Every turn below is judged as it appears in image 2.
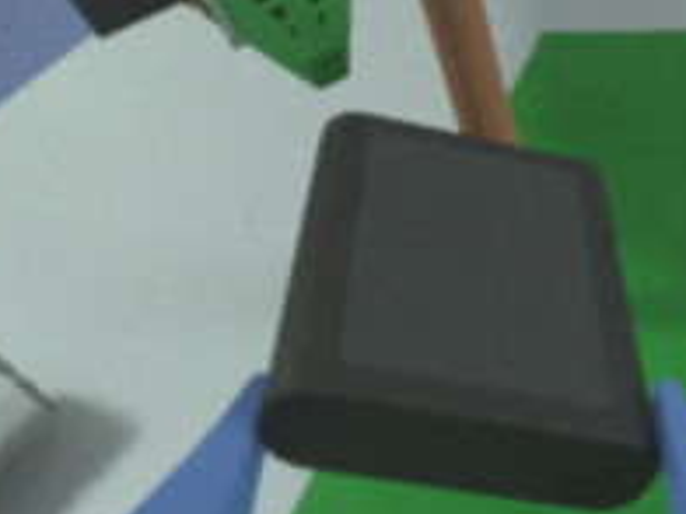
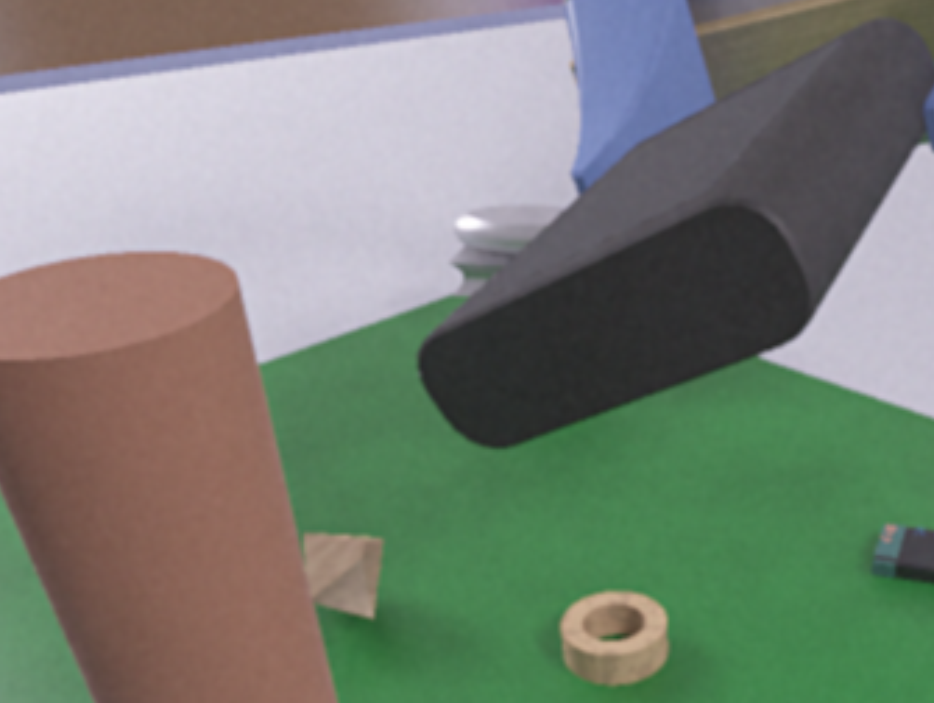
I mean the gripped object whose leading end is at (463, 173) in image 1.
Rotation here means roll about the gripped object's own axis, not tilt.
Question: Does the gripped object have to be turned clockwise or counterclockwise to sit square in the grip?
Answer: Clockwise
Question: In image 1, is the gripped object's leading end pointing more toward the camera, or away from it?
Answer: Away
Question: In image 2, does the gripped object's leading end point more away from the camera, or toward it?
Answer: Toward
